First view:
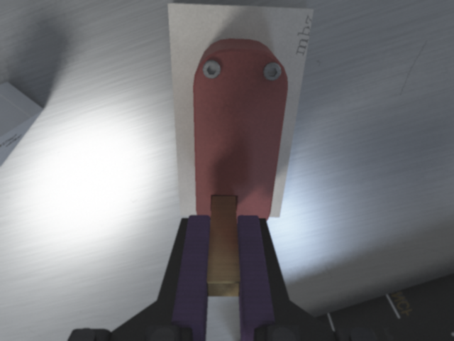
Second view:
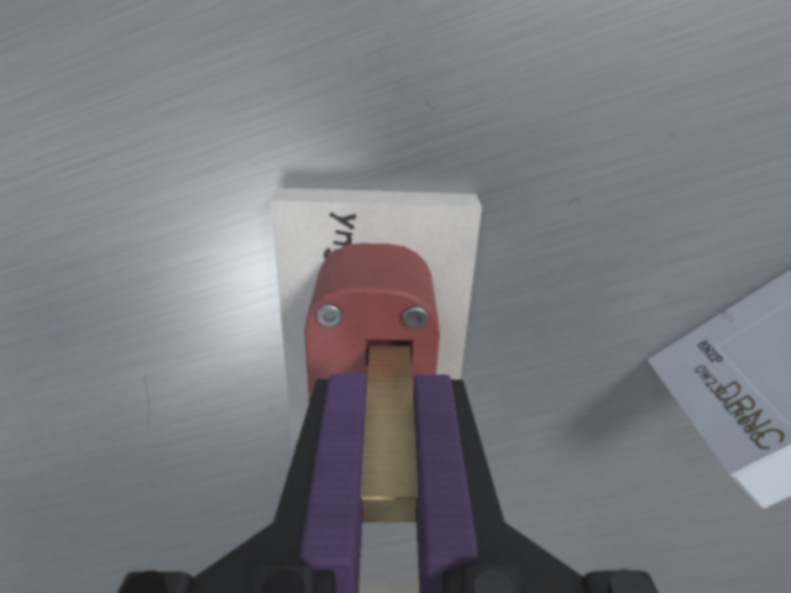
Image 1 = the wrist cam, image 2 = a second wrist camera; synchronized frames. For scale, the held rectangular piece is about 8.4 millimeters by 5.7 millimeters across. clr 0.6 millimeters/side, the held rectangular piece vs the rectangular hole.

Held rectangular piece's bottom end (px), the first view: [223, 201]
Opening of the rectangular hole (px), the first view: [224, 203]
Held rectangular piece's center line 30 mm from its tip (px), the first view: [223, 267]
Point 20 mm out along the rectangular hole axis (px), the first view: [224, 242]
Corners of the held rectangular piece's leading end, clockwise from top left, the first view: [212, 195], [235, 195], [235, 208], [212, 208]
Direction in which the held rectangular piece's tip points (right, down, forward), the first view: [-0.01, -0.50, 0.86]
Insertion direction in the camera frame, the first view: [-0.01, -0.51, 0.86]
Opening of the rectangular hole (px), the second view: [389, 353]
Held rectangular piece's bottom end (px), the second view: [389, 356]
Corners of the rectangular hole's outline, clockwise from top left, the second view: [366, 339], [412, 340], [411, 367], [366, 366]
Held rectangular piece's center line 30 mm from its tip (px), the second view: [389, 470]
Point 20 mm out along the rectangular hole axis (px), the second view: [388, 421]
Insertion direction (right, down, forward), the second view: [-0.01, -0.50, 0.87]
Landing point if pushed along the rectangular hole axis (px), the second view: [389, 356]
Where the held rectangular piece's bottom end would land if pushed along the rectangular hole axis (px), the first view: [223, 201]
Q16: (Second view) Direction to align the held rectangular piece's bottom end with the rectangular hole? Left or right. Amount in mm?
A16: 0 mm
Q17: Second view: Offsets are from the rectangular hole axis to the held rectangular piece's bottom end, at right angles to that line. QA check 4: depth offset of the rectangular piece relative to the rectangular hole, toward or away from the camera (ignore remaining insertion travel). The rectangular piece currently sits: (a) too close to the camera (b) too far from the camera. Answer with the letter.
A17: b
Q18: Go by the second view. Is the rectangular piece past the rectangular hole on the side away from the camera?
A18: Yes
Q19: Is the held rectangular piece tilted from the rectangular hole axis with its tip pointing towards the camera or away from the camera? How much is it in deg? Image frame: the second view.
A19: 0 degrees
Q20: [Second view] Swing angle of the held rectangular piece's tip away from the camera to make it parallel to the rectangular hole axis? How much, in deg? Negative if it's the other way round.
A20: 0
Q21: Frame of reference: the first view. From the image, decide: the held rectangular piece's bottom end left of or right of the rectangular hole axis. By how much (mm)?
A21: 0 mm
